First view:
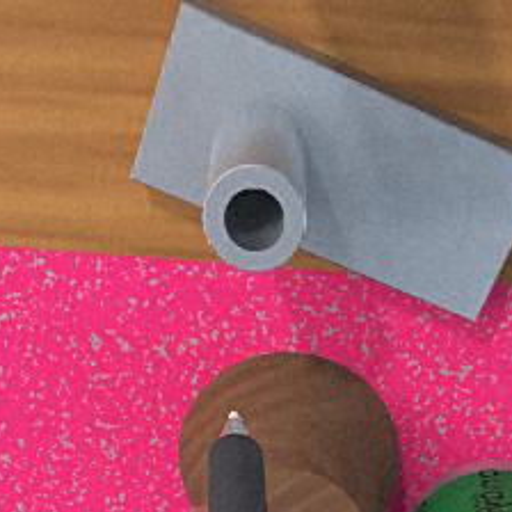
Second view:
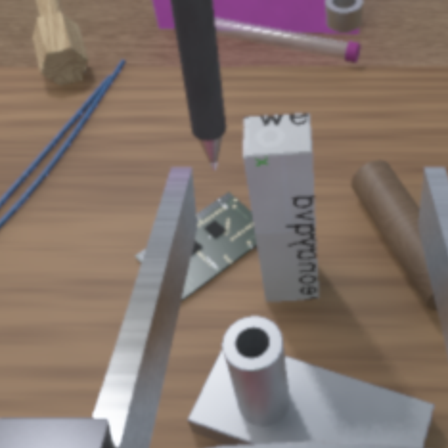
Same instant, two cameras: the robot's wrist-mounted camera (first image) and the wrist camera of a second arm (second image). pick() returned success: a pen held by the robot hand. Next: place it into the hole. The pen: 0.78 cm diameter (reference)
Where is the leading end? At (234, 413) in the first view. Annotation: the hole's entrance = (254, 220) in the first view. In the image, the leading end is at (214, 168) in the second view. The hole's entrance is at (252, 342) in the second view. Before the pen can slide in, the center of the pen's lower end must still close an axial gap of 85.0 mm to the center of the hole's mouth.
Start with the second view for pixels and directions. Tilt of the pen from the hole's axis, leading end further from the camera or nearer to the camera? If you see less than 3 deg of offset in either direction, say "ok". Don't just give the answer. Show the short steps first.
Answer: If it were straight, the pen would be seen about 43° from end-on
It's seen about 41° from end-on
Its back end leans 43 - 41 = 2° nearer to the camera, so its leading end points further from the camera
=> ok

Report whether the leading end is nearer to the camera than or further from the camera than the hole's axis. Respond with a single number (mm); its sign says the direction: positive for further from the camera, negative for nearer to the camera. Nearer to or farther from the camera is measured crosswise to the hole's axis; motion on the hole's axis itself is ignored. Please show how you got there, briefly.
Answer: The second view: leading end at (214, 168), hole at (252, 342)
The first view: leading end at (234, 413), hole at (254, 220)
Let g be the gap along the axis, d the offset away from the second view's camera, and s the offset to the right in the second view
s ≈ -0.9 mm
In the second view it looks 41.6 mm out along the axis: 0.48 g + 0.87 d = 41.6
In the first view it looks 25.9 mm out along the axis: 0.31 g - 0.91 d - 0.28 s = 25.9
Solving: g = 85.2 mm, d = 0.8 mm
=> 0.8

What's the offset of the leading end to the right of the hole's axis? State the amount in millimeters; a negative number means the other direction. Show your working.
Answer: Leading end at (214, 168), hole at (252, 342)
Gap along the axis ≈ 85.0 mm
Pushed straight in, it lands at (249, 341)
Its miss has a component of 2.6 px to the left
Scale that way ≈ 3.05 px/mm
Offset = 2.6 / 3.05 = 0.9 mm
=> -0.9

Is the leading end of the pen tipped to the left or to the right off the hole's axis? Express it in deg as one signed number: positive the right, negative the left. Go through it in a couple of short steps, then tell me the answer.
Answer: Leading end at (214, 168)
30 mm back along its center line: (201, 73)
If it were straight, that would be at (194, 70)
The difference has a component of 6.4 px to the right
At about 4.9 px/mm, that's 6.4 / 4.9 = 1.3 mm
Its back end leans asin(1.3 / 30) = 2° that way, so its leading end points to the left
=> -2

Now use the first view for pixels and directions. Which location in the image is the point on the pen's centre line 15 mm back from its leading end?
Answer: (235, 463)

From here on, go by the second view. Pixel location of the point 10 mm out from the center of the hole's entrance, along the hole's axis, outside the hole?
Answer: (249, 327)

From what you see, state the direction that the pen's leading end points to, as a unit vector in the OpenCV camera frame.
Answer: [-0.01, 0.62, 0.78]

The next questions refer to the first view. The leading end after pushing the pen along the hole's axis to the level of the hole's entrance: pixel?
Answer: (249, 218)
